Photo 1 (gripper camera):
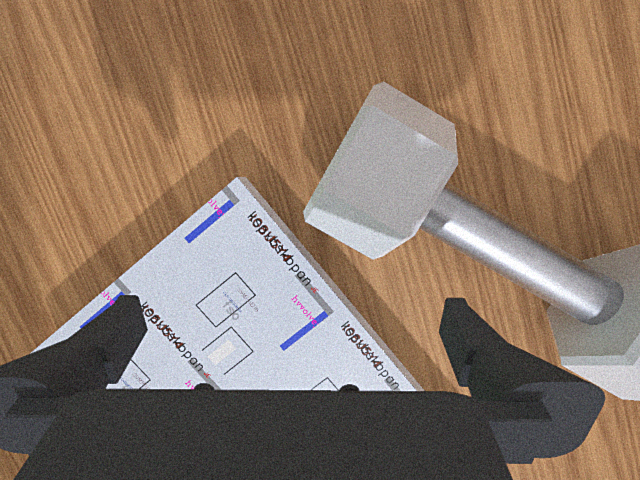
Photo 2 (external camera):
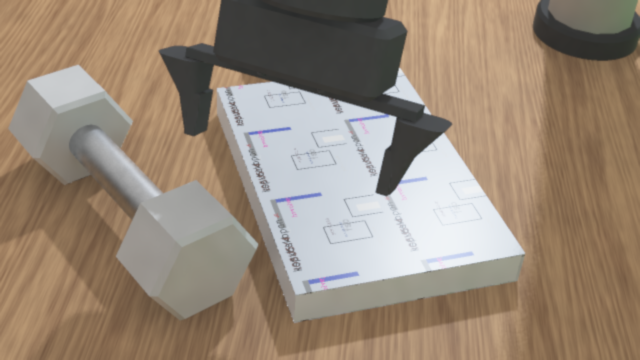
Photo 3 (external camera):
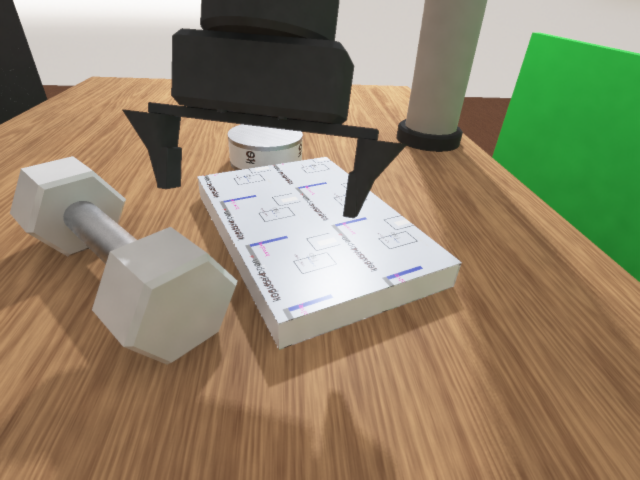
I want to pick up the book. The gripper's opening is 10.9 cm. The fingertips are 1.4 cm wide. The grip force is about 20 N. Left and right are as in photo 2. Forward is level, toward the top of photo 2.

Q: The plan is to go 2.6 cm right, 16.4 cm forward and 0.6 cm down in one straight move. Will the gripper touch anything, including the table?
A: No.
